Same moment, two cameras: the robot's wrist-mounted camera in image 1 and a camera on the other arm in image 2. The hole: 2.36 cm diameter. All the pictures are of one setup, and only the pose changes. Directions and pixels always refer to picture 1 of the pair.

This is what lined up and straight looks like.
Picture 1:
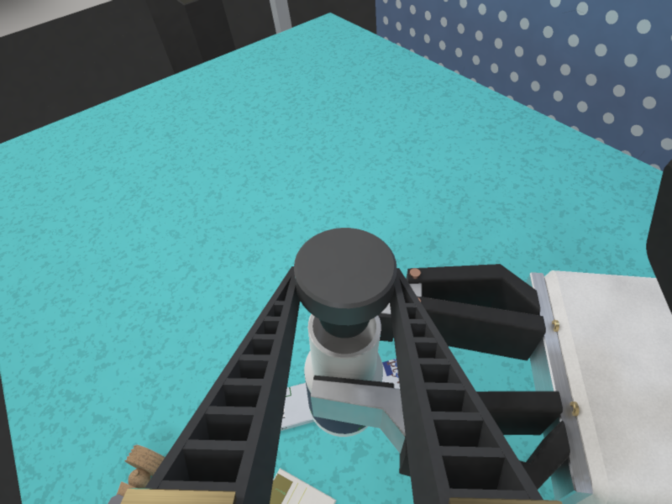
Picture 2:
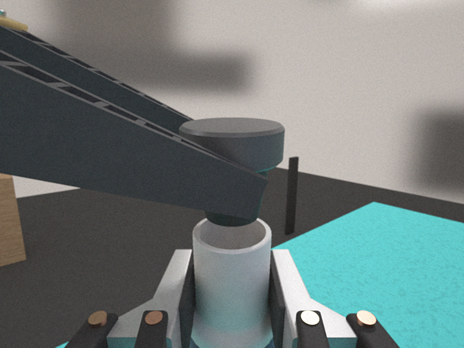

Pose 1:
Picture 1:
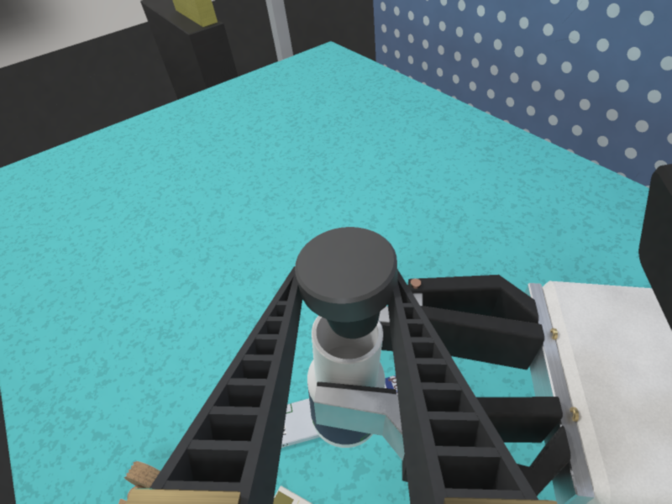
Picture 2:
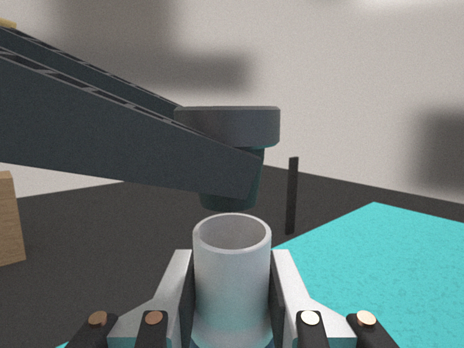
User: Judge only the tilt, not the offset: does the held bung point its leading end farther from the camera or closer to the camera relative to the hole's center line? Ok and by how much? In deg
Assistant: 0 degrees

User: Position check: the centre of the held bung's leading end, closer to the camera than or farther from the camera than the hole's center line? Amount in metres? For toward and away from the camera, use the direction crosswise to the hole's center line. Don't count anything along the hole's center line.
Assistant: 0.001 m closer

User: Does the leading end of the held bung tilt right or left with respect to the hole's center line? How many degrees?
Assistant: 6 degrees right

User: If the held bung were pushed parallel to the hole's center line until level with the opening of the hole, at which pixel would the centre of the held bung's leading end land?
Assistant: (352, 334)

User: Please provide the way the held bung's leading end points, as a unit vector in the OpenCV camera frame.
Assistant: [0.12, 0.68, 0.72]

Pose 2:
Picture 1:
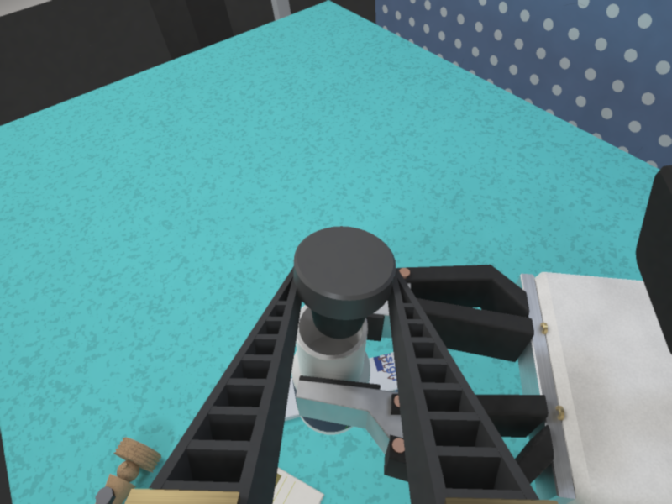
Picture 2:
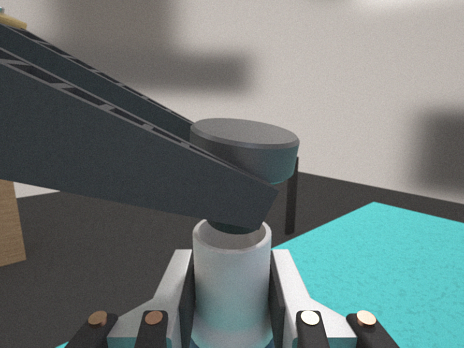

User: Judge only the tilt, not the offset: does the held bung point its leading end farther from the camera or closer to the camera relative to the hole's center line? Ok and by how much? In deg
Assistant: 6 degrees closer

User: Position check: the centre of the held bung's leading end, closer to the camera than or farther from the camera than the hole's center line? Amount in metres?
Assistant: 0.000 m

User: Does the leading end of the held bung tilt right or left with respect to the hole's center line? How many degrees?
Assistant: 4 degrees left

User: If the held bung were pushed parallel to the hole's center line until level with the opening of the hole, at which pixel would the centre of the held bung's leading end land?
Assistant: (338, 325)

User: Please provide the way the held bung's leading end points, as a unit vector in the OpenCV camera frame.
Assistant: [-0.07, 0.70, 0.71]

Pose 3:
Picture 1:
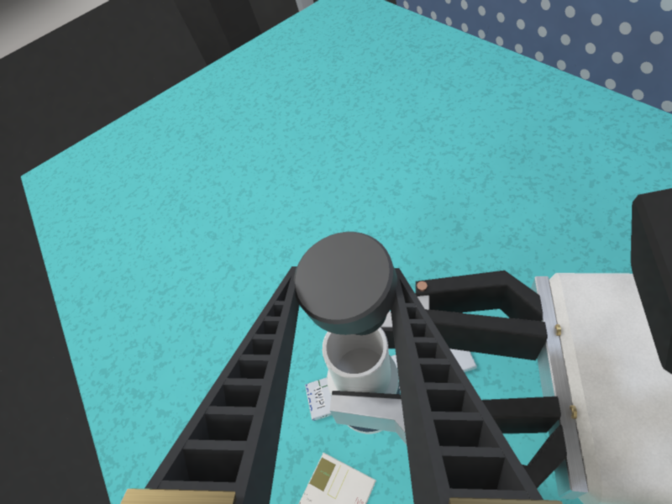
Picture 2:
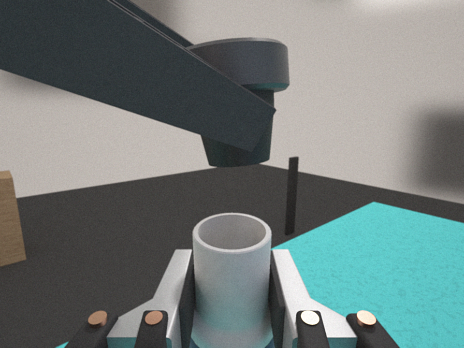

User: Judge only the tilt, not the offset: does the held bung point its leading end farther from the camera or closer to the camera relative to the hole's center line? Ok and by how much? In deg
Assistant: 3 degrees farther

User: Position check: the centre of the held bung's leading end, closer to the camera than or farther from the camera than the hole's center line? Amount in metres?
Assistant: 0.001 m farther

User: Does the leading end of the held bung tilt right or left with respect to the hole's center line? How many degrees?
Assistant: 9 degrees right

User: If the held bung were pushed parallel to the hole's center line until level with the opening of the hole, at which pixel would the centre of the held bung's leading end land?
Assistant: (368, 341)

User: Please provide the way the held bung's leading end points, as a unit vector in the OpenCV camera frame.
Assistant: [0.27, 0.49, 0.83]
